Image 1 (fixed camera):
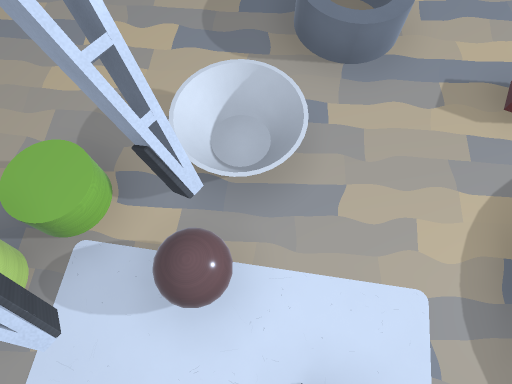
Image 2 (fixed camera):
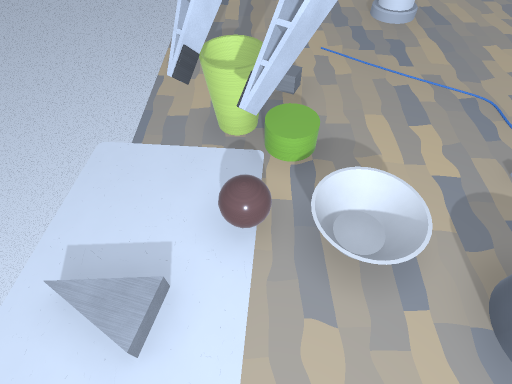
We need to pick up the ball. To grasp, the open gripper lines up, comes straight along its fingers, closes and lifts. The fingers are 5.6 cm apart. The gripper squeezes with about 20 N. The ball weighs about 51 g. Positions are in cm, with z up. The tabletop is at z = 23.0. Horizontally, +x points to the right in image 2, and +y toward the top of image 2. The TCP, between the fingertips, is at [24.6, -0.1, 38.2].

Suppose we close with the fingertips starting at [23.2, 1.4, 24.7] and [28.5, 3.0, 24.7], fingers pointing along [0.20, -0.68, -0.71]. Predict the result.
A finger hits the cup on the way in.
